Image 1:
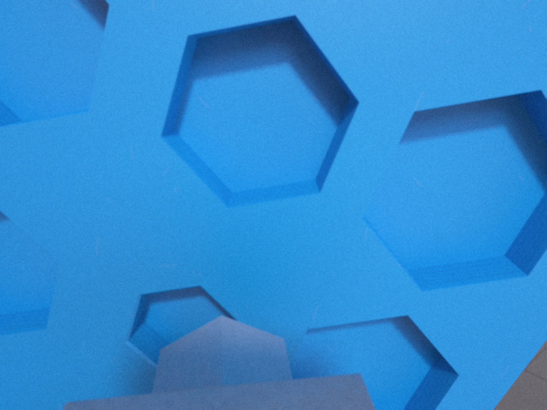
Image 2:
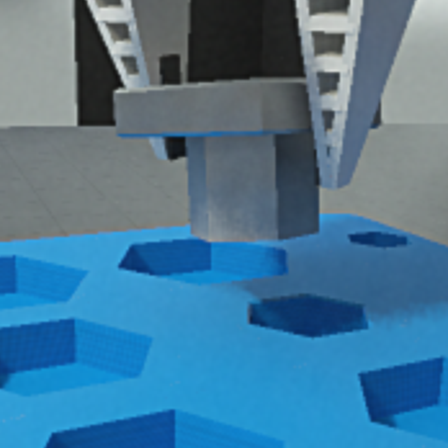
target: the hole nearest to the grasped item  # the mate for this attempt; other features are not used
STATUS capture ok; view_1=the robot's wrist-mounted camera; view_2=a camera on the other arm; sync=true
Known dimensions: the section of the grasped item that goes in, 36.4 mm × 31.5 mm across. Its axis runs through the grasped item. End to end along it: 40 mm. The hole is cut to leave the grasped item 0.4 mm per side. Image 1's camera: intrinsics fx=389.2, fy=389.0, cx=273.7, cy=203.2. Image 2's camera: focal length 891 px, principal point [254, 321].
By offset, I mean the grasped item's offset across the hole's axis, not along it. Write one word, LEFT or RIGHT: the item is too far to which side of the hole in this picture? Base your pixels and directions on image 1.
RIGHT
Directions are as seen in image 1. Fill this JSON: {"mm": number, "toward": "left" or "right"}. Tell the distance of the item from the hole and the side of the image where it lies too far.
{"mm": 14.3, "toward": "right"}
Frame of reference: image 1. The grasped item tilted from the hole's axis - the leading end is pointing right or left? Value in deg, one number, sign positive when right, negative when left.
-7
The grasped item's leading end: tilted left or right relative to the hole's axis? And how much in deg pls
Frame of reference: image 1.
Left, 7°
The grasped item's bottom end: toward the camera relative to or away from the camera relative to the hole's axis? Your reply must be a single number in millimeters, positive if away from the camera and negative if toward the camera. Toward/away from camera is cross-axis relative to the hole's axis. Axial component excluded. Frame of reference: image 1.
-9.4
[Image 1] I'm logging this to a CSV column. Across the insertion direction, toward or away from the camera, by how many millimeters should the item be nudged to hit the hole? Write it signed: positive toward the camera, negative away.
-9.4
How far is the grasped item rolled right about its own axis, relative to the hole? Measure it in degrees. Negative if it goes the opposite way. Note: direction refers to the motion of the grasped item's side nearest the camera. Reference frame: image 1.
-20
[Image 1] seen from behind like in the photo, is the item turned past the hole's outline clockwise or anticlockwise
anticlockwise
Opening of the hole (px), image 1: [183, 334]
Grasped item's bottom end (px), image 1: [225, 370]
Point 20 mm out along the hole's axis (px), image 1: [167, 383]
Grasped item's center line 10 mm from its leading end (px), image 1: [225, 402]
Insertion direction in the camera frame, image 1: [0.00, -0.36, 0.93]
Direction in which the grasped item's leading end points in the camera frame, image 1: [-0.12, -0.39, 0.91]
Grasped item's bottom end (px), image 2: [254, 233]
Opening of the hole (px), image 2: [308, 314]
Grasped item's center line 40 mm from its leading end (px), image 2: [248, 84]
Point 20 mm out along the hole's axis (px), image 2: [312, 244]
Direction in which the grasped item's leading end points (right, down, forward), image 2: [0.04, 0.97, 0.22]
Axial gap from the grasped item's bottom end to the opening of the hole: 20.9 mm
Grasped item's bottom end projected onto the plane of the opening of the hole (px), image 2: [251, 305]
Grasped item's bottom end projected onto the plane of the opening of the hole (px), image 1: [232, 320]
